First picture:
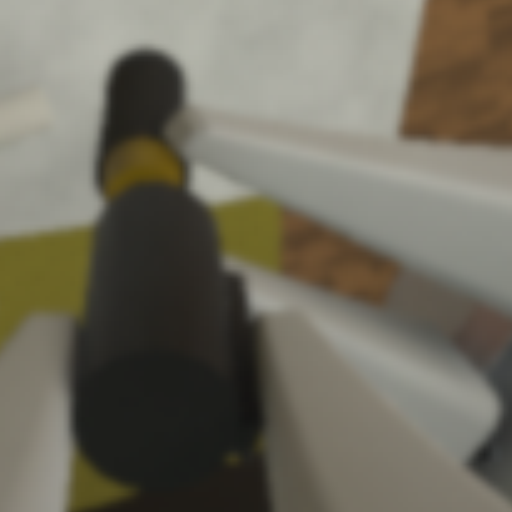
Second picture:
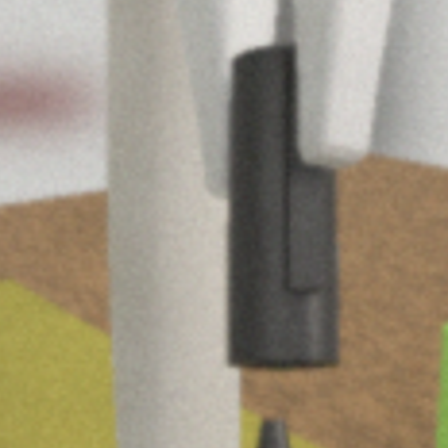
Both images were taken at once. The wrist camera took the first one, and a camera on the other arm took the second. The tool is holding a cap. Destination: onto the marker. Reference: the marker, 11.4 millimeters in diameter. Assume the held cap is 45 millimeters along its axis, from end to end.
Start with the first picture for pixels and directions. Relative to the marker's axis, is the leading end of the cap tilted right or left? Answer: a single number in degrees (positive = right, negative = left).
0
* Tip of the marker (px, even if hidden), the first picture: [141, 219]
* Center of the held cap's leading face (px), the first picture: [156, 239]
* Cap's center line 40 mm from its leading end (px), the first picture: [155, 394]
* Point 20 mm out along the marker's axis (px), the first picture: [139, 281]
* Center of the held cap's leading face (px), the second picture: [282, 366]
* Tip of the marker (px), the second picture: [273, 418]
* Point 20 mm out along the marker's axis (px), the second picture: [273, 280]
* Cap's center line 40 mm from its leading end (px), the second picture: [282, 98]
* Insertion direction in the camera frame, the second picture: [0.00, 0.92, -0.39]
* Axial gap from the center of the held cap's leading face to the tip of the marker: 7.4 mm
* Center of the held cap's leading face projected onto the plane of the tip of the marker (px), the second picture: [282, 418]
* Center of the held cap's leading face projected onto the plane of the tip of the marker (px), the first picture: [156, 217]
